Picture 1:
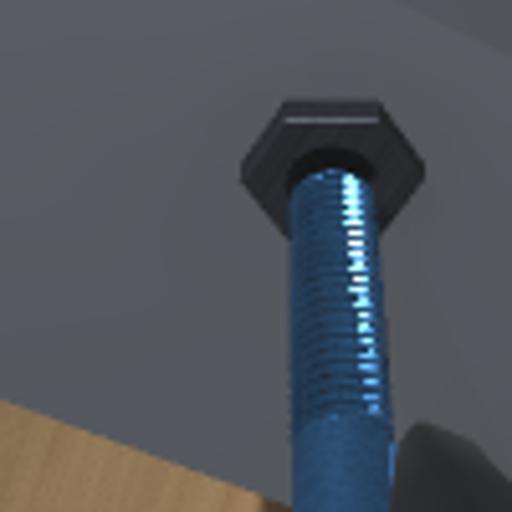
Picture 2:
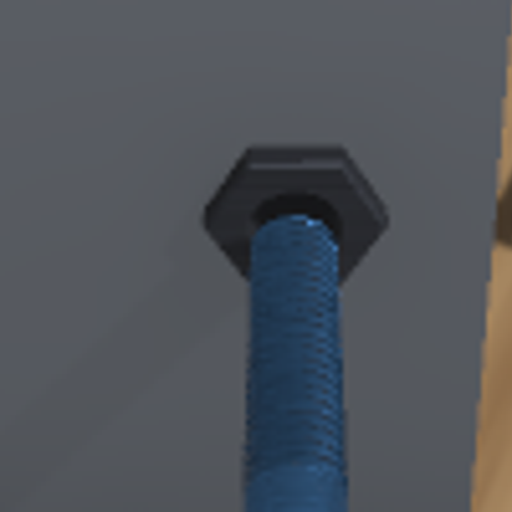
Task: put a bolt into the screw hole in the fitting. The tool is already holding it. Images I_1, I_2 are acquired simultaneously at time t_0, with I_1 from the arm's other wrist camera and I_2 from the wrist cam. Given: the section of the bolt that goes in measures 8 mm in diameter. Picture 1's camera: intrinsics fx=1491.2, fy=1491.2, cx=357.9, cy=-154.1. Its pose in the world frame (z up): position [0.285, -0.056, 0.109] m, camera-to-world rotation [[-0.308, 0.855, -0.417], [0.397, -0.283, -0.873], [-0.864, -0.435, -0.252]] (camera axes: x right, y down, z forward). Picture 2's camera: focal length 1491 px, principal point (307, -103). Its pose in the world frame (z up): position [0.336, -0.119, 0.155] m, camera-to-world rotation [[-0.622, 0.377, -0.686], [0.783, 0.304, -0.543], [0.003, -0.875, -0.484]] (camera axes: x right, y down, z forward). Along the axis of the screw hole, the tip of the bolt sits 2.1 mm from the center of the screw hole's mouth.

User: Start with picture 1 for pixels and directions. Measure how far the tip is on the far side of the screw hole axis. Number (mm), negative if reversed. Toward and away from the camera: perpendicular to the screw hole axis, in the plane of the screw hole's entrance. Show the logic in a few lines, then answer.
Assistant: Picture 1: tip at (332, 201), screw hole at (332, 183)
Picture 2: tip at (293, 246), screw hole at (295, 229)
Let g be the gap along the axis, d the offset away from picture 1's camera, and s the offset to the right in picture 1
s ≈ 0.0 mm
In picture 1 it looks 1.6 mm out along the axis: 0.67 g + 0.75 d = 1.6
In picture 2 it looks -0.2 mm across the axis (right is positive): -0.87 d + 0.49 s = -0.2
Solving: g = 2.1 mm, d = 0.2 mm
=> 0.2
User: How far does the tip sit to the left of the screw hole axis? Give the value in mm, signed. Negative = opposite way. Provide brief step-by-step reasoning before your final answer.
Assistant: Tip at (332, 201), screw hole at (332, 183)
Gap along the axis ≈ 2.1 mm
Pushed straight in, it lands at (332, 185)
Its miss has a component of 0.3 px to the right
Scale that way ≈ 10.98 px/mm
Offset = 0.3 / 10.98 = 0.0 mm
=> 0.0
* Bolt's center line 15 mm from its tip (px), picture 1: (337, 331)
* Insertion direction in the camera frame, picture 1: [-0.01, -0.48, 0.87]
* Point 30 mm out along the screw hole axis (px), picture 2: (297, 506)
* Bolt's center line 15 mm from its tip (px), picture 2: (294, 379)
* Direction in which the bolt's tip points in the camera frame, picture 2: [-0.01, -0.52, 0.86]
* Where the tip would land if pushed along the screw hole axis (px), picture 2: (293, 230)
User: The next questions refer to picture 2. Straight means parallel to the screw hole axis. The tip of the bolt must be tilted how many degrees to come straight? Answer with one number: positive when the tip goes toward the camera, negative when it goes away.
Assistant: -2°
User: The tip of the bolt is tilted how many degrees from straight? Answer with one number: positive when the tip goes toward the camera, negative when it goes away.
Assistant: +2°
